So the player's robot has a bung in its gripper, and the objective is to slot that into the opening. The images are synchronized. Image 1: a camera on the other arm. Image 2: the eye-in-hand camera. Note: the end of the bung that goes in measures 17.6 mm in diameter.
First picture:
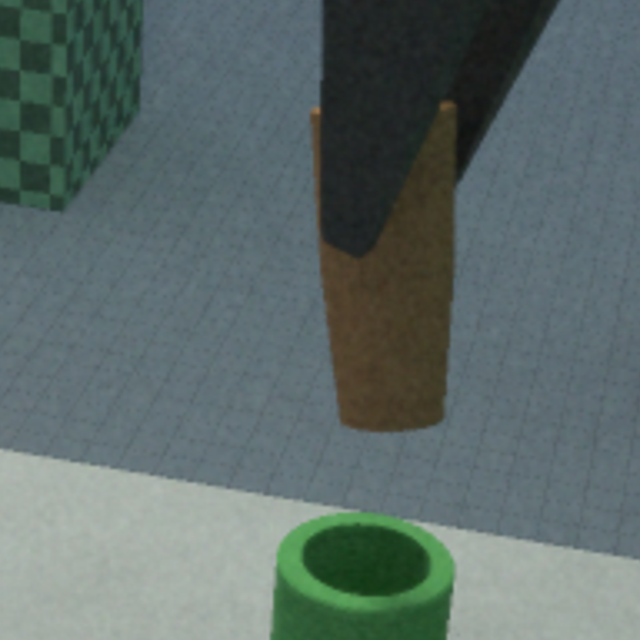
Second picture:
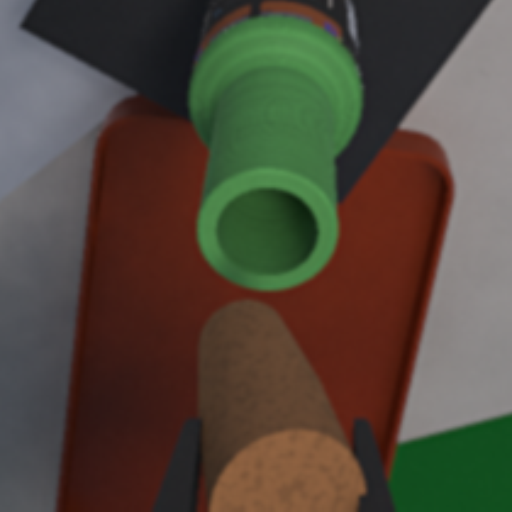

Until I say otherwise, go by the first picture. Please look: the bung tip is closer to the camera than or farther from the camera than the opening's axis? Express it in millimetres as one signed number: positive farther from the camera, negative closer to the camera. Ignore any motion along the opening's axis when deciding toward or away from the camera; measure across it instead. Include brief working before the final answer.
The first picture: tip at [391, 419], opening at [366, 559]
The second picture: tip at [243, 343], opening at [267, 232]
Let g be the gap along the axis, d the offset away from the first picture's camera, and s the offset to the right in the first picture
s ≈ 1.5 mm
In the first picture it looks 18.7 mm out along the axis: 0.84 g + 0.55 d = 18.7
In the second picture it looks -2.7 mm across the axis (right is positive): 0.88 d + 0.48 s = -2.7
Solving: g = 24.8 mm, d = -3.9 mm
Answer: -3.9
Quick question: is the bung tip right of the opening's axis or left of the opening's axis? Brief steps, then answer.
Tip at [391, 419], opening at [366, 559]
Gap along the axis ≈ 24.9 mm
Pushed straight in, it lands at [375, 575]
Its miss has a component of 10.6 px right
Scale that way ≈ 7.19 px/mm
Offset = 10.6 / 7.19 = 1.5 mm
Answer: Right
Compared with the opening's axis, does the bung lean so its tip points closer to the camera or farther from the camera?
Closer
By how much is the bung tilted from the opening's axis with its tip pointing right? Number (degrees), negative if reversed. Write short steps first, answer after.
Tip at [391, 419]
20 mm back along its center line: [387, 269]
If it were straight, that would be at [406, 283]
The difference has a component of 20.3 px left
At about 7.77 px/mm, that's 20.3 / 7.77 = 2.6 mm
Its rear end leans asin(2.6 / 20) = 7° that way, so its tip points right
Answer: 7
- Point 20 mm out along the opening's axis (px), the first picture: [379, 435]
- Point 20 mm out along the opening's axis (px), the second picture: [262, 306]
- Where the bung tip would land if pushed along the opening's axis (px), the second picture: [251, 246]
